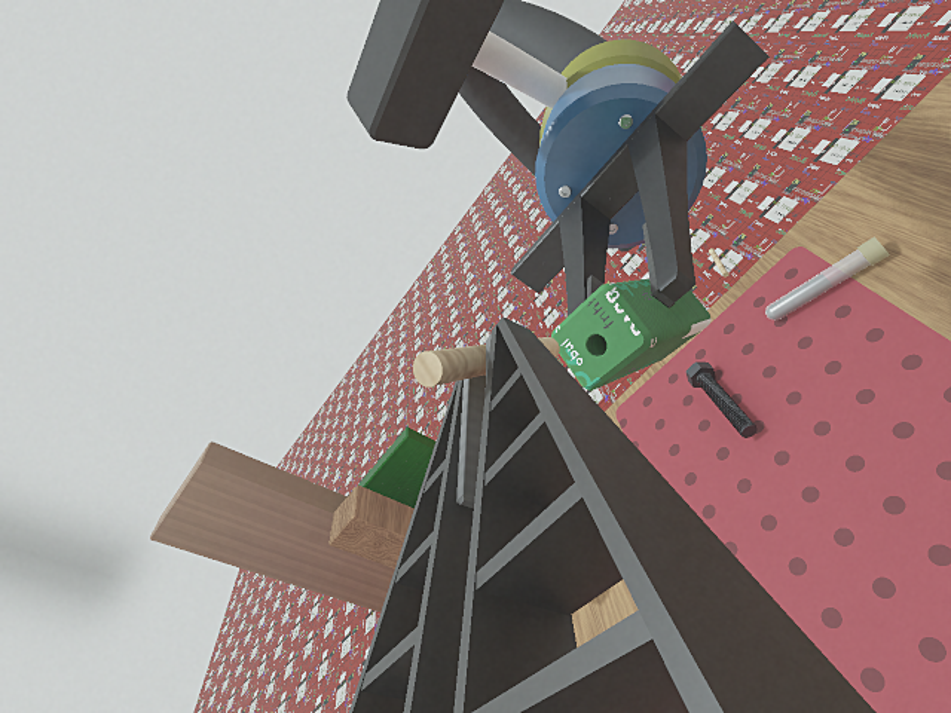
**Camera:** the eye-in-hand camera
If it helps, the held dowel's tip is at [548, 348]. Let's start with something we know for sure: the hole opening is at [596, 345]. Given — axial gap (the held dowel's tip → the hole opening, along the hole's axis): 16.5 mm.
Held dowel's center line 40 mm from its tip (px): [430, 368]
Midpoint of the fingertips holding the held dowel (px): [491, 356]
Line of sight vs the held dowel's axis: 23°
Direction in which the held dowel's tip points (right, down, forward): [0.49, -0.07, 0.87]
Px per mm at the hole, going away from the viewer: 4.0
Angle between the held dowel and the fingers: 44°
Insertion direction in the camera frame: [0.63, -0.16, 0.76]
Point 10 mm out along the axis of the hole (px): [573, 352]
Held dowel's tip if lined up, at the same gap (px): [556, 357]
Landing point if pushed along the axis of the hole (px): [588, 337]
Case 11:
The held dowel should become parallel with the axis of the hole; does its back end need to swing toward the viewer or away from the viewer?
Away
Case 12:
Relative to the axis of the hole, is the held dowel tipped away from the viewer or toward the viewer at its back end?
Toward
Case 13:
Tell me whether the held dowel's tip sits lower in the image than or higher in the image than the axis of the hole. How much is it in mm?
Higher, 2.1 mm
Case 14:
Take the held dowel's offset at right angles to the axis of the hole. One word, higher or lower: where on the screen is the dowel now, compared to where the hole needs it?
higher
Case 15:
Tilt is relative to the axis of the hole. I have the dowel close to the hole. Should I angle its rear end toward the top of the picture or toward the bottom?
Bottom
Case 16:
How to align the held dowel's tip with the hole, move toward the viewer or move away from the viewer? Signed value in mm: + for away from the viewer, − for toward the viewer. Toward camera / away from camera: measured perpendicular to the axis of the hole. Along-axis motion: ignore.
-1.3
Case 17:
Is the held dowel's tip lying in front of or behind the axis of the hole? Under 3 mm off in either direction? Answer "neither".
neither
